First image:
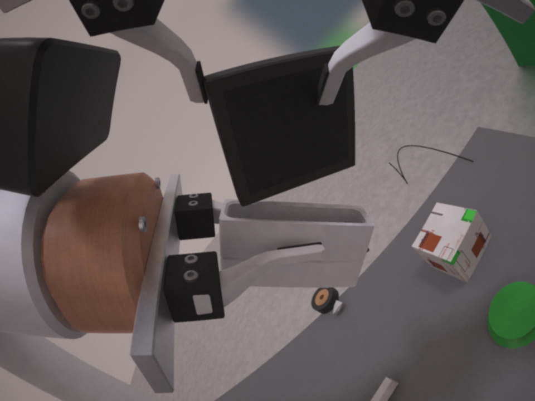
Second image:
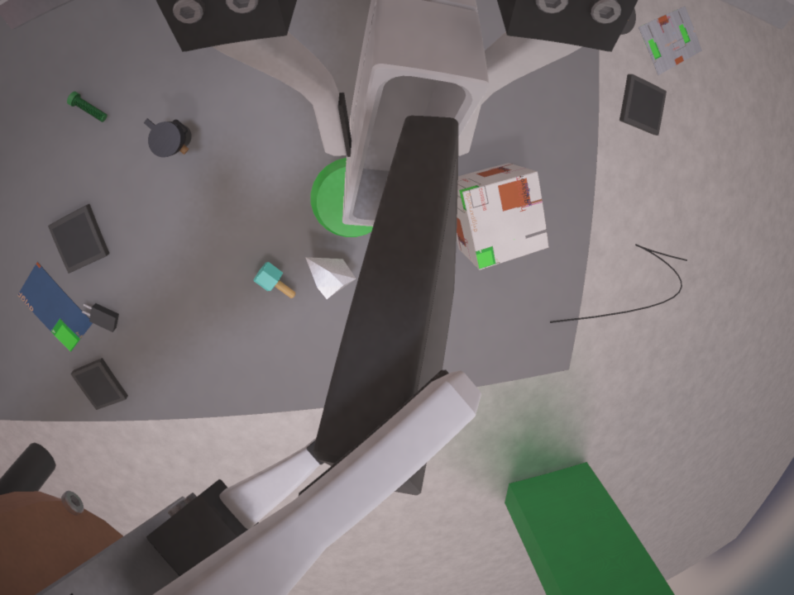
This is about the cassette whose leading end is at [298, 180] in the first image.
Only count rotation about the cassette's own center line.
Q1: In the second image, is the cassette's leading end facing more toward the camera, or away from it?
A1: Away
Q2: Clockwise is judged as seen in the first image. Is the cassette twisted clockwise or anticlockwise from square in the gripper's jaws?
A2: Anticlockwise
